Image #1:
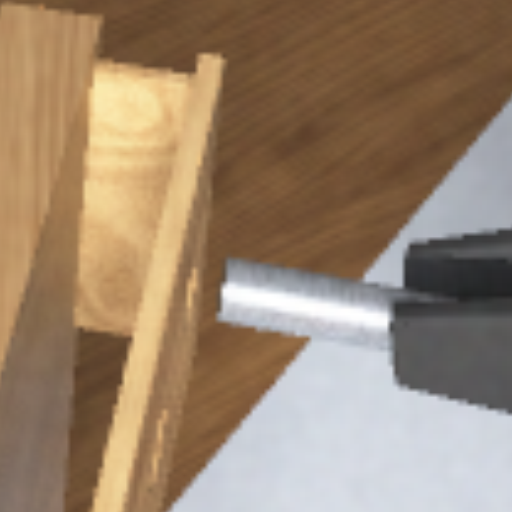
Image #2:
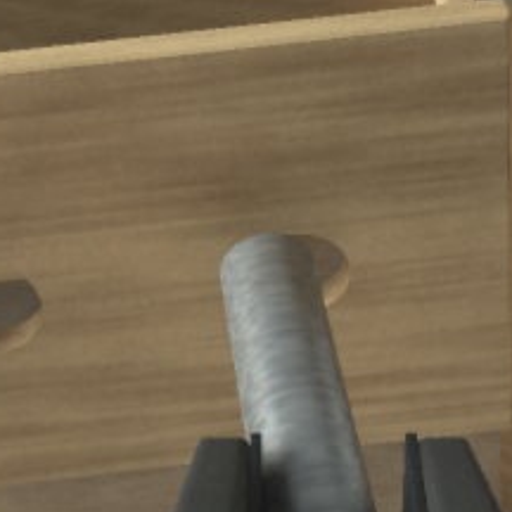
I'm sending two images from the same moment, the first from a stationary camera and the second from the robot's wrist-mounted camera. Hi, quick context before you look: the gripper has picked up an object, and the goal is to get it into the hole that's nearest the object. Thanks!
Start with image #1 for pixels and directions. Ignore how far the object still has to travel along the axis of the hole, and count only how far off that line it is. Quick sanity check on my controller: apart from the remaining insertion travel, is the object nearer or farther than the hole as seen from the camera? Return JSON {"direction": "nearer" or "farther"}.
{"direction": "nearer"}

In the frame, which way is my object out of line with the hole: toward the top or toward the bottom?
top

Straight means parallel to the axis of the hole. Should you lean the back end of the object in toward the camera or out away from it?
toward
